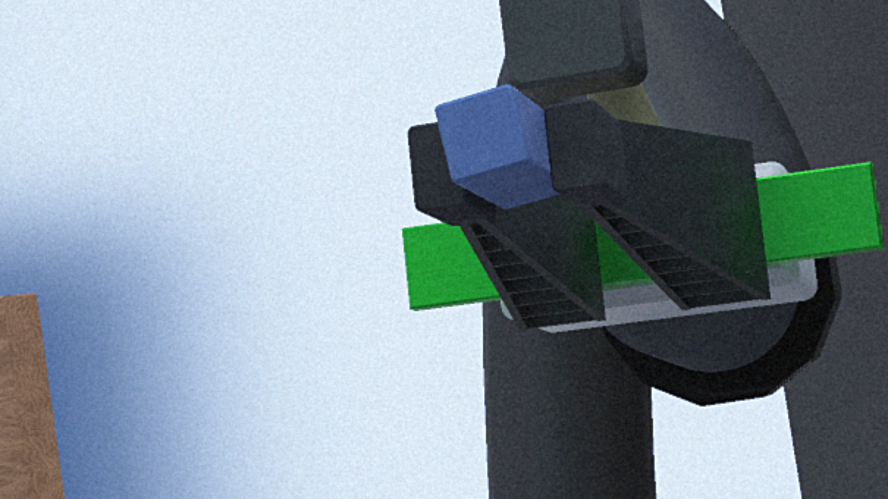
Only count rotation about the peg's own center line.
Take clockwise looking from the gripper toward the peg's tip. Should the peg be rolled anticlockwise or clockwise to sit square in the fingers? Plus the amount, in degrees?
Anticlockwise, 8 degrees
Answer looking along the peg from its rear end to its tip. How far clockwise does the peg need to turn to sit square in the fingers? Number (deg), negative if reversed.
-8
